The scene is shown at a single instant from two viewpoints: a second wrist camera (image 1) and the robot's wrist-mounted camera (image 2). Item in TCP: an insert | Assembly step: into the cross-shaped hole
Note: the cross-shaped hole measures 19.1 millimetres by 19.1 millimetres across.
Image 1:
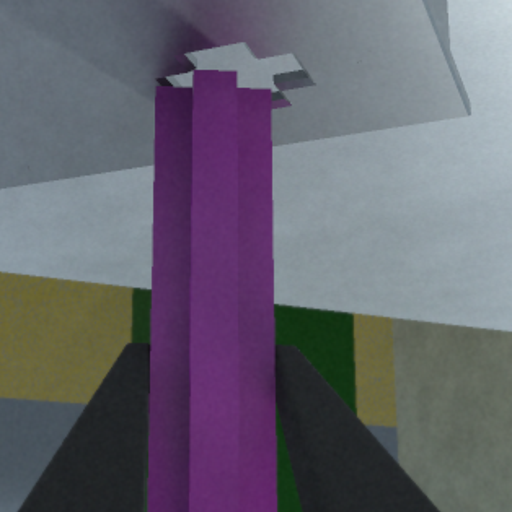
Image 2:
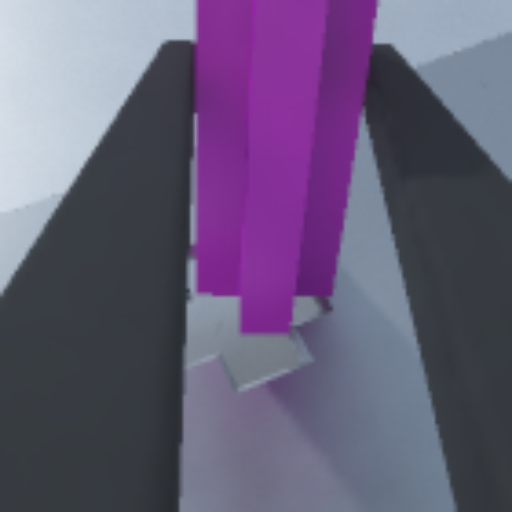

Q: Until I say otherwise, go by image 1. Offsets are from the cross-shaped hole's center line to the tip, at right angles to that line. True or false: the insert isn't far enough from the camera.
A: False

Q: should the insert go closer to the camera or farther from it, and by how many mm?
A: closer to the camera, 4 mm

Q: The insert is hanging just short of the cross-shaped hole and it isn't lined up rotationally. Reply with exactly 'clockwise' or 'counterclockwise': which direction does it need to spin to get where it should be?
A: counterclockwise

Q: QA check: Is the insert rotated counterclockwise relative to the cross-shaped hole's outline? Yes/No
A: No

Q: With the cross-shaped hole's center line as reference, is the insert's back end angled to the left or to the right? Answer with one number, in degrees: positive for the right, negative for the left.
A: 0

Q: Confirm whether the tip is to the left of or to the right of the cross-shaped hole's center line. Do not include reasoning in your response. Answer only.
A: left
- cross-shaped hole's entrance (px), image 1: (235, 82)
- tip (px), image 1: (212, 96)
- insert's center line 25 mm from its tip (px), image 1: (211, 258)
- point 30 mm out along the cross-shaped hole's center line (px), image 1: (236, 282)
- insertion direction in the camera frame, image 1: [0.01, -0.96, 0.28]
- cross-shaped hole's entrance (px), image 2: (238, 307)
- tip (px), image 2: (263, 273)
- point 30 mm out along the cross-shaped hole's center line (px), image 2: (244, 174)
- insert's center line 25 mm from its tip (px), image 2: (272, 163)
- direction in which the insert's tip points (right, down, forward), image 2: [-0.03, 0.66, 0.75]
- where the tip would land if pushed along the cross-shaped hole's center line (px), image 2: (263, 274)
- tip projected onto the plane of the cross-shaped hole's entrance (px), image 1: (212, 95)
